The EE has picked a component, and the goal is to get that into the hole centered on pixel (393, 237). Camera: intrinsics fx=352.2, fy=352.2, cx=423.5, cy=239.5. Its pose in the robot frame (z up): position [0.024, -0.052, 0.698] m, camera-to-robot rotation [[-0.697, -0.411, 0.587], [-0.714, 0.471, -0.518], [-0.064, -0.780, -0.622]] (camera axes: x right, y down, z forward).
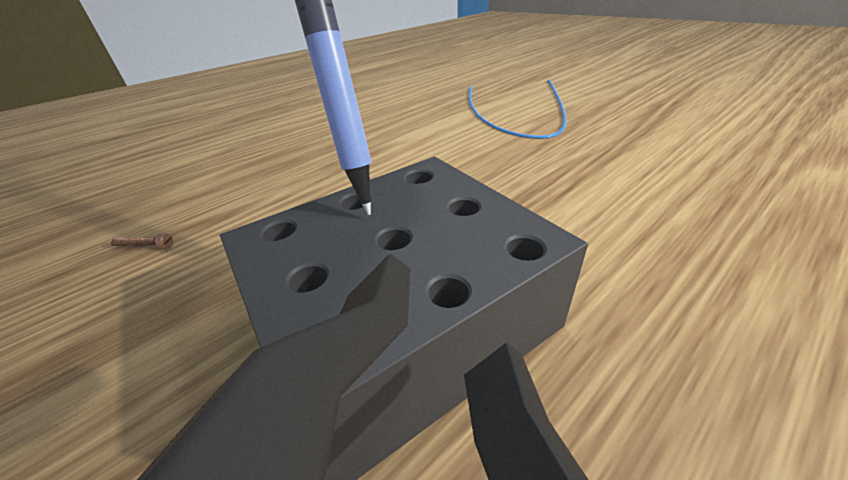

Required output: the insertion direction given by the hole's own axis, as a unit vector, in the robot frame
[0.00, 0.00, -1.00]

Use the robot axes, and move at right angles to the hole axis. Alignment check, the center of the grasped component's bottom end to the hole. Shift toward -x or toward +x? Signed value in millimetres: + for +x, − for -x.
-20

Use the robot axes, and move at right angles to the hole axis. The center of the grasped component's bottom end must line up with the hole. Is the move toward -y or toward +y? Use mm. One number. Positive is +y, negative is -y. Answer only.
2

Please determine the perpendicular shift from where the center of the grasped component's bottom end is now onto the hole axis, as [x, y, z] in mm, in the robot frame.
[-19.7, 1.7, 0.0]

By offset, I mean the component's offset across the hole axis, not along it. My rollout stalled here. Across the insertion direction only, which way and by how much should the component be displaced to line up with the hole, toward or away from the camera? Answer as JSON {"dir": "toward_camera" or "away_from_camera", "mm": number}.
{"dir": "toward_camera", "mm": 17}

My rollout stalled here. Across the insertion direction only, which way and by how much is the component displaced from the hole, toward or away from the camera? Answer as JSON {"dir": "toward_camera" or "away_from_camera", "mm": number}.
{"dir": "away_from_camera", "mm": 17}

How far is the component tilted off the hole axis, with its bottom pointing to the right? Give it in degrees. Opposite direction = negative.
4

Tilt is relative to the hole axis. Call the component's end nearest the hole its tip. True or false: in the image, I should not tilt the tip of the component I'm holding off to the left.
False

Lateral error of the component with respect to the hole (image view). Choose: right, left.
Left

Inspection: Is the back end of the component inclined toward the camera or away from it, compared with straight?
The back end is inclined 18° away from the camera.

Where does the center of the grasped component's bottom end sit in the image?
(369, 214)

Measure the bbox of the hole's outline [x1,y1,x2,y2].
[377, 227, 410, 248]

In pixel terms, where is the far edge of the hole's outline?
(391, 228)

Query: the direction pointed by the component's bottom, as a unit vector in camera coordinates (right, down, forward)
[0.19, 0.91, 0.37]

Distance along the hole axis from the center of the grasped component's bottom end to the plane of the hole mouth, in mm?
3 mm

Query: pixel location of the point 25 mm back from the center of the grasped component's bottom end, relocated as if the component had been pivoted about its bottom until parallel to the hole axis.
(359, 167)

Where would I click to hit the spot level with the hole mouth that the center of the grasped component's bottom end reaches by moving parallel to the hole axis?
(370, 219)

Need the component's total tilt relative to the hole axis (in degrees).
18
